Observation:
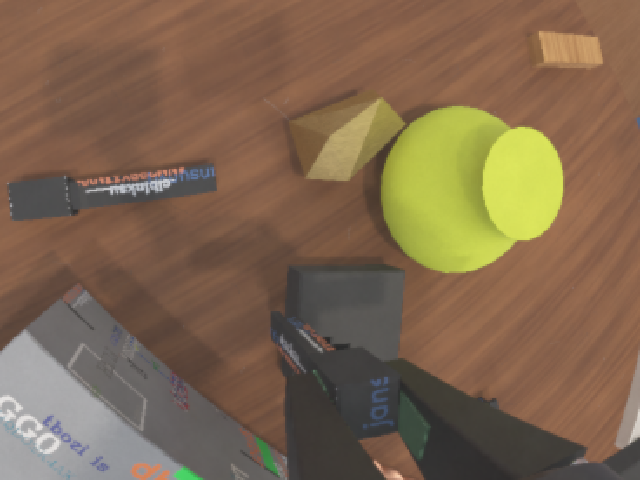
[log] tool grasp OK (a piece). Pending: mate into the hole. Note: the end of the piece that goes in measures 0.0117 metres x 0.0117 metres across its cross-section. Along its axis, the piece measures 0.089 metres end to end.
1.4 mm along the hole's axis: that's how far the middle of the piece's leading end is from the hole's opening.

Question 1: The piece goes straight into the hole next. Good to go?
Not yet. Roll the piece 4 deg clockwise, as seen from its rear end. Shift the piece 0.022 m right and 0.015 m down in the image. Then slide it straight in.
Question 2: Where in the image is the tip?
[284, 323]
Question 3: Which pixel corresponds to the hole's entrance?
[334, 351]
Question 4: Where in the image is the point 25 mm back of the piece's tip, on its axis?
[300, 340]
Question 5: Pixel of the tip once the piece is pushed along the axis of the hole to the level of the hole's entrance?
[284, 322]
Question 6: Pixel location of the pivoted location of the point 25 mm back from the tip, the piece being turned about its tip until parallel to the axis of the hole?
[300, 340]
